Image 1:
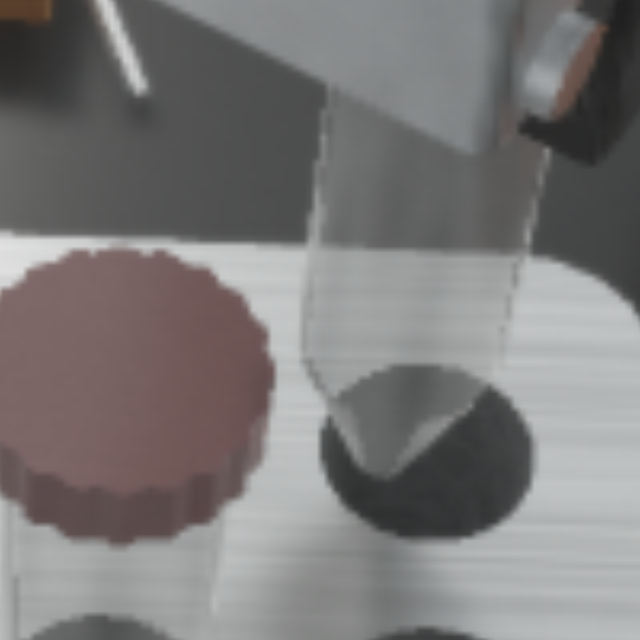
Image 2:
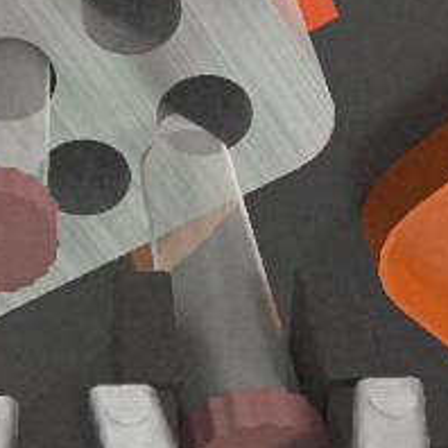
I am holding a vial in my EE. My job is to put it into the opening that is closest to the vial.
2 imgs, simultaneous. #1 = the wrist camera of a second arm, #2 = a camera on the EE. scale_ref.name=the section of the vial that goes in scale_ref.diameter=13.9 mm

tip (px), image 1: (380, 458)
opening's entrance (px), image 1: (427, 451)
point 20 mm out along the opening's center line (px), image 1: (467, 274)
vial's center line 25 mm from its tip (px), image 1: (423, 208)
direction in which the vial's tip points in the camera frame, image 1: [-0.01, 0.51, 0.86]
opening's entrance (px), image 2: (204, 116)
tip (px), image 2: (174, 123)
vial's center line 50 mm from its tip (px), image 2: (227, 349)
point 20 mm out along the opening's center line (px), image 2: (218, 193)
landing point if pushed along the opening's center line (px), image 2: (172, 109)
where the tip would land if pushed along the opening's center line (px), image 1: (374, 490)
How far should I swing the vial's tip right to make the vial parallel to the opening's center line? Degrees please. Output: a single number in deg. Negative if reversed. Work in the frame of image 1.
-1
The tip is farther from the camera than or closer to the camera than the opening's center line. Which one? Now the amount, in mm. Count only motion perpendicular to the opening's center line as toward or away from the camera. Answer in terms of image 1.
closer, 4 mm
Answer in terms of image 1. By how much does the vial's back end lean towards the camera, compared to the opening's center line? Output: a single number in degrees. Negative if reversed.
-3
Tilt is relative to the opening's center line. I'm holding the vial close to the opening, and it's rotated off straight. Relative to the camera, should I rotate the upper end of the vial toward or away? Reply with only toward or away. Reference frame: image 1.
toward
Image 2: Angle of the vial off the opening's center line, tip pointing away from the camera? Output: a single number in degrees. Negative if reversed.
2
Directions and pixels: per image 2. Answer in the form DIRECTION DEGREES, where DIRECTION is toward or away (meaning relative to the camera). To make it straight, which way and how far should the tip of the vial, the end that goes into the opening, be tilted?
toward 2
